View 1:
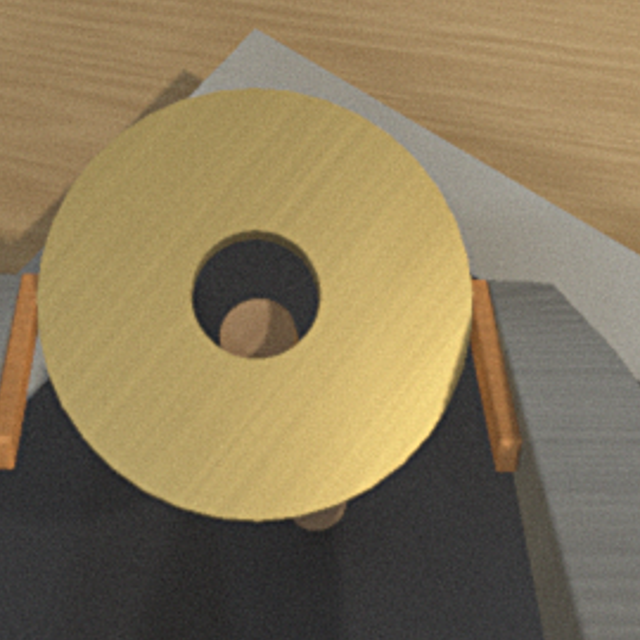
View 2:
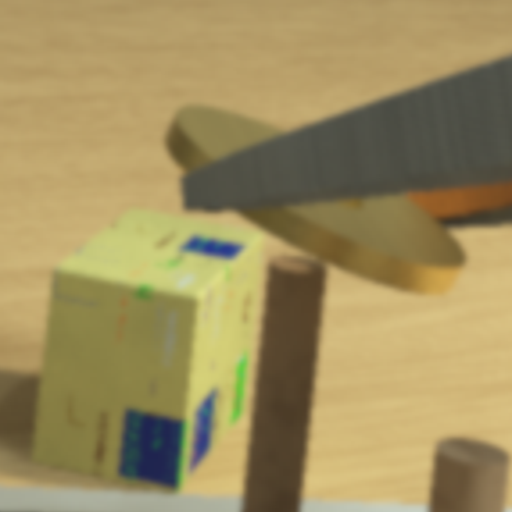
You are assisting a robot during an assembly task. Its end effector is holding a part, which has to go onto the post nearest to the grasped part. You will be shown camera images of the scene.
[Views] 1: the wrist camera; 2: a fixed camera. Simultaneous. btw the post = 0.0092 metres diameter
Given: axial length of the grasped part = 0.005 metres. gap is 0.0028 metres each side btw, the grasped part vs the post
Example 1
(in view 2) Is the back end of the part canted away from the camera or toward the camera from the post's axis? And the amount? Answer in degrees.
0°
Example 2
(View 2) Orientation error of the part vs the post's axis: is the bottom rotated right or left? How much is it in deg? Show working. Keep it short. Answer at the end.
Bottom at (307, 210)
10 mm back along its center line: (335, 153)
If it were straight, that would be at (314, 147)
The difference has a component of 21.8 px right
At about 6.57 px/mm, that's 21.8 / 6.57 = 3.3 mm
Its back end leans asin(3.3 / 10) = 19° that way, so its bottom points left
Final answer: left, 19°
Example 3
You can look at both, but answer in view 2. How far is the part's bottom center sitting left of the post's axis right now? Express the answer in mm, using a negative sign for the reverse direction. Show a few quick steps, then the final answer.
Bottom at (307, 210), post at (298, 263)
Gap along the axis ≈ 8.2 mm
Pushed straight on, it lands at (301, 262)
Its miss has a component of 3.2 px right
Scale that way ≈ 6.55 px/mm
Offset = 3.2 / 6.55 = 0.5 mm
Final answer: -0.5
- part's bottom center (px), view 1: (255, 301)
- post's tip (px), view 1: (257, 333)
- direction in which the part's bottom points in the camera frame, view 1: [-0.04, 0.31, 0.95]
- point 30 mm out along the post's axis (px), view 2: (319, 72)
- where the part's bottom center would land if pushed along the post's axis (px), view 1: (265, 332)
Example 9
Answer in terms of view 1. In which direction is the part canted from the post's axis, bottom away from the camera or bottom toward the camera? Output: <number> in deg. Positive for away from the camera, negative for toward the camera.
19
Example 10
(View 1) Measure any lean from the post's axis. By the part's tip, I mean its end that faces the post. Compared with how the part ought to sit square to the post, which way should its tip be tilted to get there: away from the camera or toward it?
Toward it
